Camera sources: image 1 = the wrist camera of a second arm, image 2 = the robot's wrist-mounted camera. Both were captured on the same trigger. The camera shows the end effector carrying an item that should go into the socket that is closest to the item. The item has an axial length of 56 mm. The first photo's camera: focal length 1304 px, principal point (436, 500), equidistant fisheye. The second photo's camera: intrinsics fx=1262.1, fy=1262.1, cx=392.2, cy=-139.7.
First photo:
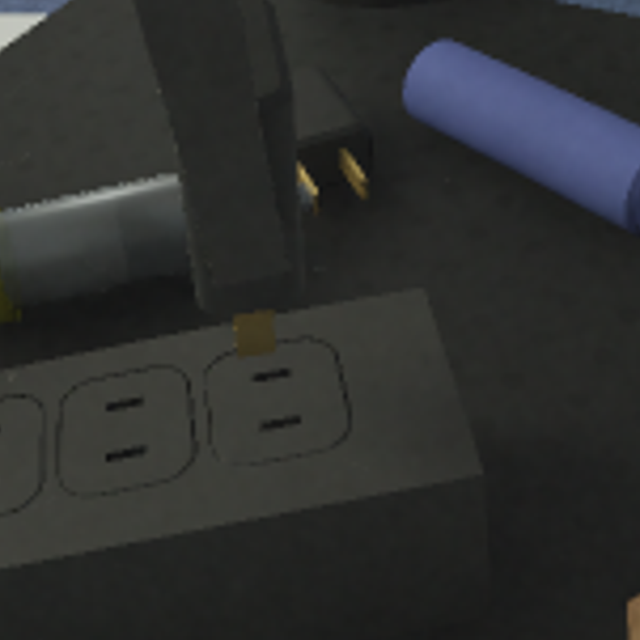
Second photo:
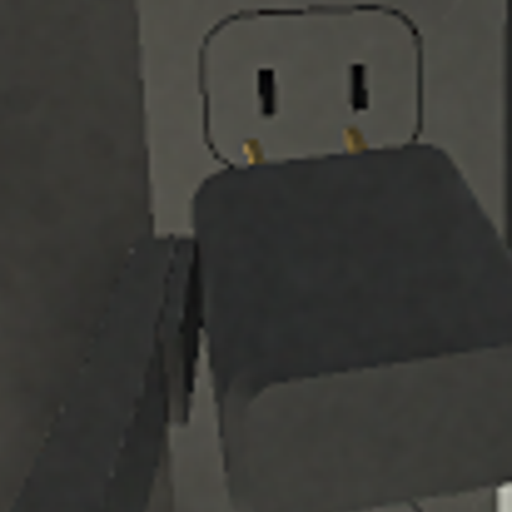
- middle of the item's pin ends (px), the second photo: (303, 155)
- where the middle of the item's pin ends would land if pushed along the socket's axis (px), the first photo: (266, 393)
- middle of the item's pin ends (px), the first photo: (252, 326)
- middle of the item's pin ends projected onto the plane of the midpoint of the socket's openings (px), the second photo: (299, 101)
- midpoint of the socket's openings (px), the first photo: (276, 398)
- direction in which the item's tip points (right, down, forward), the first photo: [-0.03, 0.59, 0.81]
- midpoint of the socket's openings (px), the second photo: (313, 90)
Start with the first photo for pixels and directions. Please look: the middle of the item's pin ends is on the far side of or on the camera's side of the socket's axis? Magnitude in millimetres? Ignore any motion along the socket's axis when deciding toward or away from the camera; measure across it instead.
far side, 2.0 mm
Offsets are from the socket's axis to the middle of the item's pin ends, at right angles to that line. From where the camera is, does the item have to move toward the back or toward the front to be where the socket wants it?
front
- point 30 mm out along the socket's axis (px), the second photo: (323, 204)
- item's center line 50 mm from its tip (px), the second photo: (390, 388)
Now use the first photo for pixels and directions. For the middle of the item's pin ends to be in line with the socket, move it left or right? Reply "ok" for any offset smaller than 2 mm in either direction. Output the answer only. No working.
ok
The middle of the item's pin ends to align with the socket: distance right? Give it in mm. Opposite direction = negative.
1.5
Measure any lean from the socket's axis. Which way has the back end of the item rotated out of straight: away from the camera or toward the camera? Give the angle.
Toward the camera, 7°
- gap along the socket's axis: 15.3 mm
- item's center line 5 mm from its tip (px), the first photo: (249, 305)
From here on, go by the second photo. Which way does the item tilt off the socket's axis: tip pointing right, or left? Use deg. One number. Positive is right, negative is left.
-7
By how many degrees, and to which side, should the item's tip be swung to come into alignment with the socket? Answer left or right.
7 degrees, right
